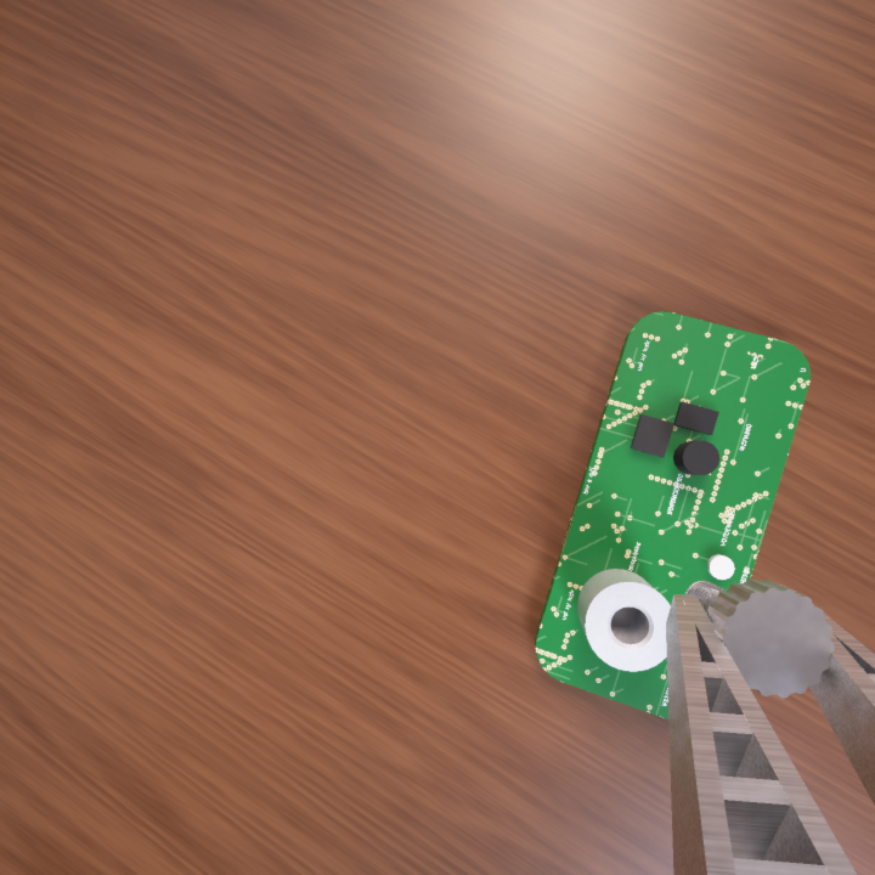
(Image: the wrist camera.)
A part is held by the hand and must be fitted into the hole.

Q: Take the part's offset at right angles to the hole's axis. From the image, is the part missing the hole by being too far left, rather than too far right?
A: No

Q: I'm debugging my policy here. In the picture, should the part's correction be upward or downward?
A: Downward

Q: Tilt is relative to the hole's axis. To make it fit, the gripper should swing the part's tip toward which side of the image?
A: Right

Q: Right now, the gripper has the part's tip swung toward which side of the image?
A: Left

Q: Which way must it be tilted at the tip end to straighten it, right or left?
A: right
